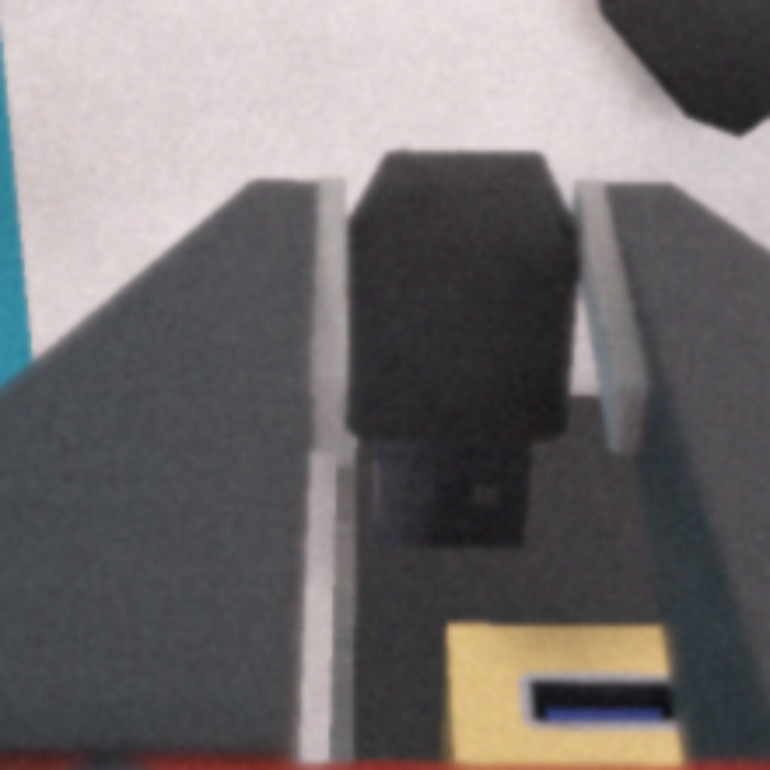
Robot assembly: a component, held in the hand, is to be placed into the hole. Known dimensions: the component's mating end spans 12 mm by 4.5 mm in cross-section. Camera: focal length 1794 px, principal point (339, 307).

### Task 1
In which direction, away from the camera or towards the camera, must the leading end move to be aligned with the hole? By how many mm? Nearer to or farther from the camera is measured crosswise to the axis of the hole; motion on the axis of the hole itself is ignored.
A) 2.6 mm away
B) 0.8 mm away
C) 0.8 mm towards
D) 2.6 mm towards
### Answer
C
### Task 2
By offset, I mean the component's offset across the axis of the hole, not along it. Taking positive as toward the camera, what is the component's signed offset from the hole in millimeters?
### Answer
-0.8 mm
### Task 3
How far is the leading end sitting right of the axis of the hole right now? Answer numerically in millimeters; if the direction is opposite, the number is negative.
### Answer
-13.8
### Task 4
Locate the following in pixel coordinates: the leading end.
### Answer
(450, 532)
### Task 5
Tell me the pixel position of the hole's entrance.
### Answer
(603, 701)
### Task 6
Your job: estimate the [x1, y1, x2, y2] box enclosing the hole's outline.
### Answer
[528, 679, 681, 723]
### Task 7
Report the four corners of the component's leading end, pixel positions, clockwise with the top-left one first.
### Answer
(376, 513), (521, 514), (525, 550), (376, 549)
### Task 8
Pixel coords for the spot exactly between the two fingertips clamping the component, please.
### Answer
(459, 203)
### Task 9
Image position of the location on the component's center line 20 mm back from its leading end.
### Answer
(458, 328)
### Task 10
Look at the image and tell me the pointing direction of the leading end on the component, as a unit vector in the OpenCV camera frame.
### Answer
[0.00, 0.84, 0.55]
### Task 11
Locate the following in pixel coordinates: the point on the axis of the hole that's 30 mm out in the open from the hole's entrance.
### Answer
(635, 418)
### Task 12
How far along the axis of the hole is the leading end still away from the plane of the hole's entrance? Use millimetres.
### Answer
16.4 mm
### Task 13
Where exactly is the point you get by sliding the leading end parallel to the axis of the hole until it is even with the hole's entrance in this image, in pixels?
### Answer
(443, 678)
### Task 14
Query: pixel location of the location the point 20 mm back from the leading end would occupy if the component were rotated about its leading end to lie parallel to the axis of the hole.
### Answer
(458, 328)
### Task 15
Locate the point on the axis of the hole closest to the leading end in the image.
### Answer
(620, 554)
